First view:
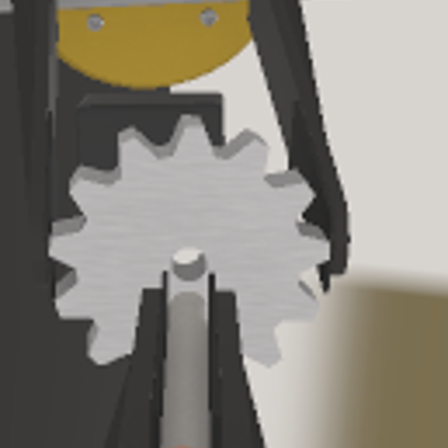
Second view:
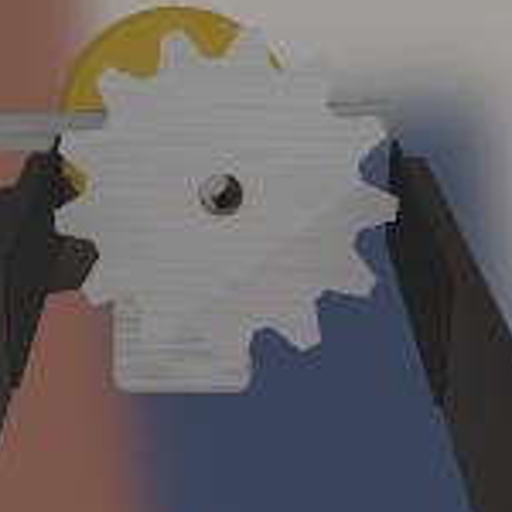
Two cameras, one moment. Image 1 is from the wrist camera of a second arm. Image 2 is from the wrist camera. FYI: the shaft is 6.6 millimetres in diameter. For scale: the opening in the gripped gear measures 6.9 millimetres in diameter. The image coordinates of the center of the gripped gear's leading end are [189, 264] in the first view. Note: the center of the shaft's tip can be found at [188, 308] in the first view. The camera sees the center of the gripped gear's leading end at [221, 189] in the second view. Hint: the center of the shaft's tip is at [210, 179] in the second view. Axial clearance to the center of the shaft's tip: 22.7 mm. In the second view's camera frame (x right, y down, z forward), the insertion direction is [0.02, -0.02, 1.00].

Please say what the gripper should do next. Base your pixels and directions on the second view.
Tilt the gripped gear's back end 5° right and 4° down in the image, pivoting on its leading end. Move the gripped gear 1.4 mm down in the image. Then slide it straight on.
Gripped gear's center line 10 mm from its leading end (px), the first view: [185, 249]
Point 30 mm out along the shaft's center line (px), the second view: [225, 204]
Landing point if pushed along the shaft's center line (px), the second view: [210, 172]
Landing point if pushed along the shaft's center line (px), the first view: [188, 315]
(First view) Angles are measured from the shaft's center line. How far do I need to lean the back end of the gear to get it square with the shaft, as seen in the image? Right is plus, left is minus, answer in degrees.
5°
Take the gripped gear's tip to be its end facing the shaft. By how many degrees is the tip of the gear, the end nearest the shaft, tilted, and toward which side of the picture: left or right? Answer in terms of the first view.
5° to the right
